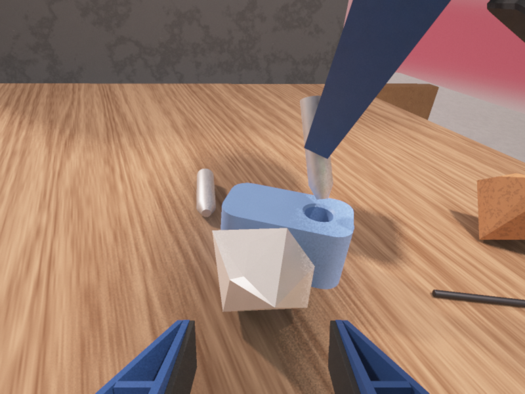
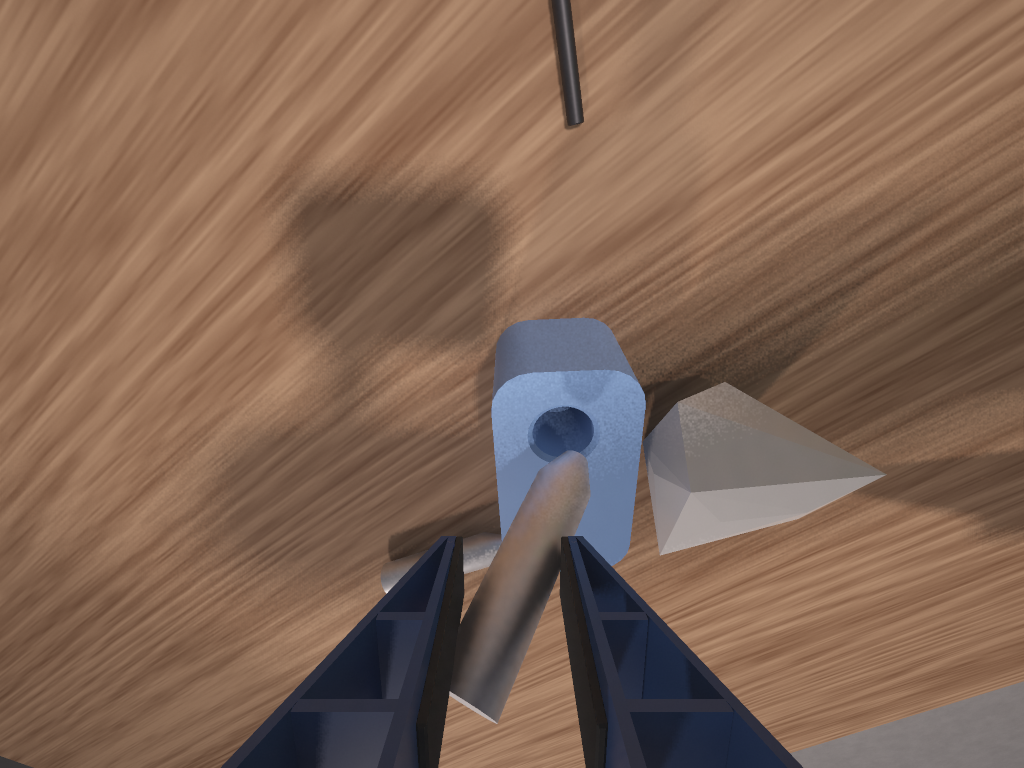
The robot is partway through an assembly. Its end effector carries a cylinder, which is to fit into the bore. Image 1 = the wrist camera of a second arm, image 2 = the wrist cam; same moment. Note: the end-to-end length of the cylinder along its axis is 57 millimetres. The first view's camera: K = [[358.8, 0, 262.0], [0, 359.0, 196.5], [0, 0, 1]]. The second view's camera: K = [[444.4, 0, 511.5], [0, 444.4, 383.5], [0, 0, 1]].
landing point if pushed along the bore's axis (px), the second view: (571, 435)
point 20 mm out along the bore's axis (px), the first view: (325, 182)
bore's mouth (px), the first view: (319, 212)
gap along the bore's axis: 10.2 mm
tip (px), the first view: (322, 199)
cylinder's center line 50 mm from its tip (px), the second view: (481, 663)
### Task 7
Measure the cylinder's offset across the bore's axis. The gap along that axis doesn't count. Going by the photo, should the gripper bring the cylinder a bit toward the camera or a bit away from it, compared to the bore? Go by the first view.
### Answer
A bit away from the camera, 2.0 mm.
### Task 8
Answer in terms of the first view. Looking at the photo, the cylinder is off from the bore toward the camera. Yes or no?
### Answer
Yes
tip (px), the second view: (575, 458)
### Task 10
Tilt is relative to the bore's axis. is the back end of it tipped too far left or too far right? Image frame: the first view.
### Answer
left
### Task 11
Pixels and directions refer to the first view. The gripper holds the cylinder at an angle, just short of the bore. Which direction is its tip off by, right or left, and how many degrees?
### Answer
Right, 17.8 degrees
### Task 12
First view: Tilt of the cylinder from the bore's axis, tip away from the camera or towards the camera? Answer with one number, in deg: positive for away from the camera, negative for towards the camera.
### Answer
-27.9
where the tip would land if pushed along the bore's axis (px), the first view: (319, 214)
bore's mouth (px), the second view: (563, 435)
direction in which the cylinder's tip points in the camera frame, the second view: [0.44, -0.68, 0.59]
